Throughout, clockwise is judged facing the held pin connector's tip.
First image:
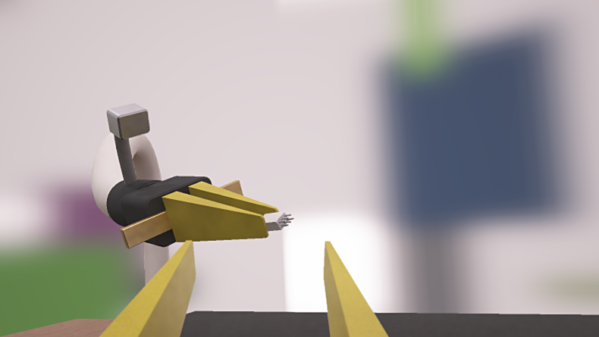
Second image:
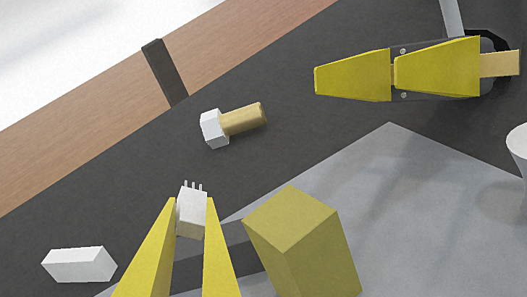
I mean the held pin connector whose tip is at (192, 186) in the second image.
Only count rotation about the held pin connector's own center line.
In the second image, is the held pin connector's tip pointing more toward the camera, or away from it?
Away
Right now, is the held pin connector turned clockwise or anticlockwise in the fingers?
Anticlockwise
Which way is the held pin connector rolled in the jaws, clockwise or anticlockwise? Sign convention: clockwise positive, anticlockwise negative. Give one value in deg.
-19
